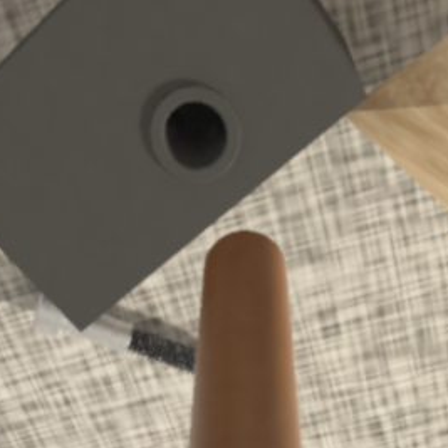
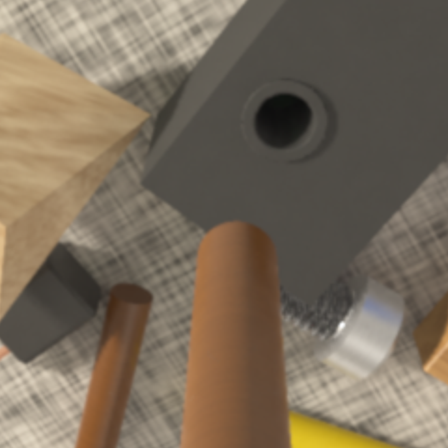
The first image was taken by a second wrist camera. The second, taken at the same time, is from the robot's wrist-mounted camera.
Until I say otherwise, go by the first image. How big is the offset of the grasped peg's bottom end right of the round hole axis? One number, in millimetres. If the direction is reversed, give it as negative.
12

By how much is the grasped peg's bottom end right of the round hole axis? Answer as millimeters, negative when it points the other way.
12
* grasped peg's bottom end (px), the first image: (244, 271)
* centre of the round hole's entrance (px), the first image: (195, 136)
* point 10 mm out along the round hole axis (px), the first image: (193, 148)
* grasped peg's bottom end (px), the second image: (237, 258)
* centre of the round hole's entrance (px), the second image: (284, 122)
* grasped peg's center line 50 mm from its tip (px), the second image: (236, 404)
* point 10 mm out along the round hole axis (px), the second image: (286, 134)
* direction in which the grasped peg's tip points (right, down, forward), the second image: [0.08, -0.36, 0.93]
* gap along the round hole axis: 79 mm
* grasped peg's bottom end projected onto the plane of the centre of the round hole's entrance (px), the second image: (237, 129)
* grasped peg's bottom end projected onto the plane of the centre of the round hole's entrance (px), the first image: (244, 140)

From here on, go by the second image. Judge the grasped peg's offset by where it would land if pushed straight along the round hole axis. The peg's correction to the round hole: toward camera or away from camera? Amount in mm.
Toward camera, 1 mm.

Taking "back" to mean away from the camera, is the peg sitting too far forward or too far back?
too far back
